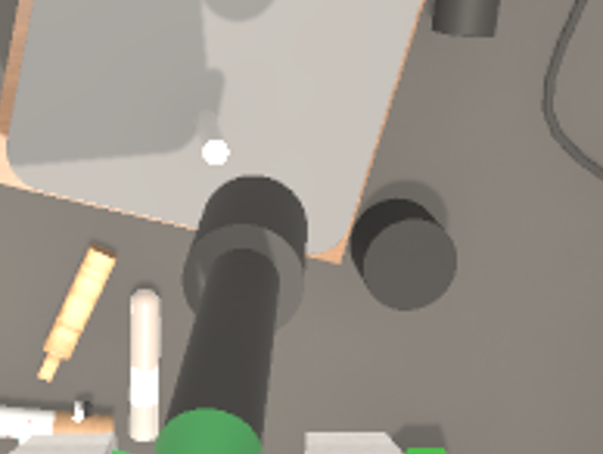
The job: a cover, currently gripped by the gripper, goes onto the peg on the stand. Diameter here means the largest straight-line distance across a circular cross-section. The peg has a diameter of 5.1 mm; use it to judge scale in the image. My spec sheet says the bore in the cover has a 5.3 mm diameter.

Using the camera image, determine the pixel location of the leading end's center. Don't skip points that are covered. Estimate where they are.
(254, 226)

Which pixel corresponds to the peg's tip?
(215, 152)

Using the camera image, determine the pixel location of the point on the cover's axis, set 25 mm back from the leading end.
(242, 286)

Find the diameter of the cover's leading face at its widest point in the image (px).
106

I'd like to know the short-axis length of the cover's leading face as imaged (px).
101

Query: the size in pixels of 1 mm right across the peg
5.0

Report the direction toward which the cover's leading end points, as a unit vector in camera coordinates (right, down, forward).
[0.02, -0.43, 0.90]

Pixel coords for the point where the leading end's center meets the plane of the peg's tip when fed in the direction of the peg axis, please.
(225, 140)

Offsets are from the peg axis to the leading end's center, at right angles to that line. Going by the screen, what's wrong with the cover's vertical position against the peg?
It's high

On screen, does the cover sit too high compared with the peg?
Yes

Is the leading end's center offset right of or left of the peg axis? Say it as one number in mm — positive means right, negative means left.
+2.1

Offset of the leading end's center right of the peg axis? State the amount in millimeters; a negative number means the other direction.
+2.1

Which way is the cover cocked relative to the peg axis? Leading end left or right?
Right

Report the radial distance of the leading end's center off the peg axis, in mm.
3.2
